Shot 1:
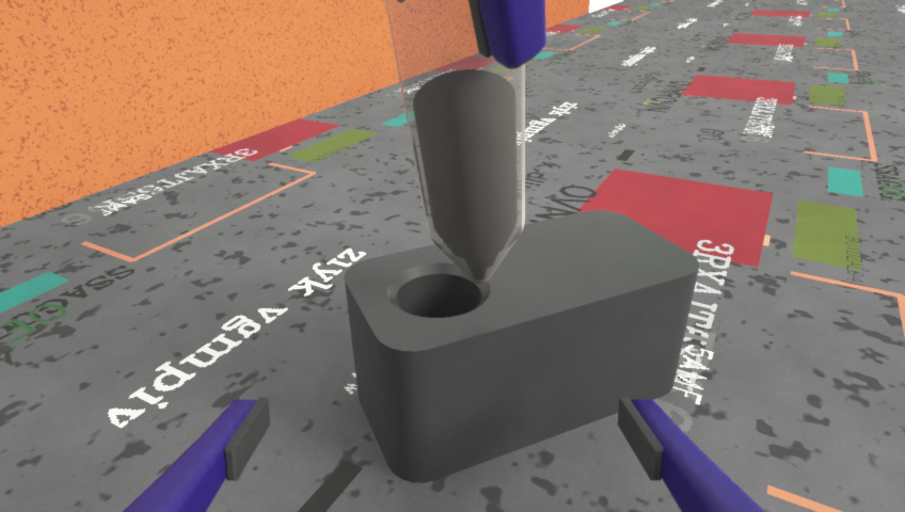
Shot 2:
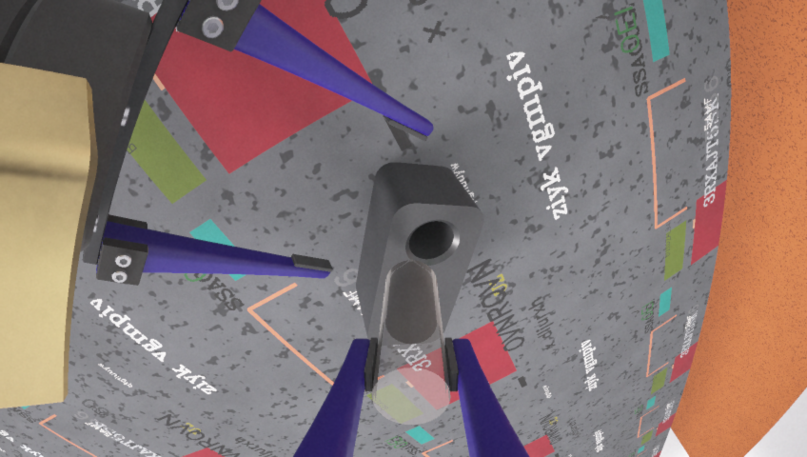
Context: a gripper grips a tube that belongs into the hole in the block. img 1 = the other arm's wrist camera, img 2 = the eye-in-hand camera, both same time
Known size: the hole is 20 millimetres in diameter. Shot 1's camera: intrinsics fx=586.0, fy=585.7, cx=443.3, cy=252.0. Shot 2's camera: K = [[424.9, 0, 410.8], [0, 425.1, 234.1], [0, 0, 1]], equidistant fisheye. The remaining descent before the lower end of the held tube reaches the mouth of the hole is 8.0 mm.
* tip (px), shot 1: (480, 274)
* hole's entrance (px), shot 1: (438, 288)
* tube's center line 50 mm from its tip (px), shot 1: (461, 68)
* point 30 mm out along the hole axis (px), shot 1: (435, 166)
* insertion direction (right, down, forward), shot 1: [0.02, 0.88, 0.48]
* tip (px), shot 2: (411, 264)
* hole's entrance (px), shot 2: (433, 243)
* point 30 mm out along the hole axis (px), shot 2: (456, 290)
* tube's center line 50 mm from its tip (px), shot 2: (411, 331)
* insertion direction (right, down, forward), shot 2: [-0.25, -0.57, 0.78]
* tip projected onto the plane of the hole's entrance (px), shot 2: (406, 253)
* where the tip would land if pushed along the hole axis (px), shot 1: (479, 305)
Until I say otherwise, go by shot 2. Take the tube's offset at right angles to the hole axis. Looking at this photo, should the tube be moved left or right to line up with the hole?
It should be moved right.
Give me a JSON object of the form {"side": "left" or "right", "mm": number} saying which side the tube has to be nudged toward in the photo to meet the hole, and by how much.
{"side": "right", "mm": 12}
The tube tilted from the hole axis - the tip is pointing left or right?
right
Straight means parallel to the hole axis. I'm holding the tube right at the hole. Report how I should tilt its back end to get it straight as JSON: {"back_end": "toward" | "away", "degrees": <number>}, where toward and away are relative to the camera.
{"back_end": "away", "degrees": 20}
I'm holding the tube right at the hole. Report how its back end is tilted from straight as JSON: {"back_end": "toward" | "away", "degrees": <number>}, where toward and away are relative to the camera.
{"back_end": "toward", "degrees": 20}
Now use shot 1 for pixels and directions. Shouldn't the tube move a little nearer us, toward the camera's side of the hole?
No
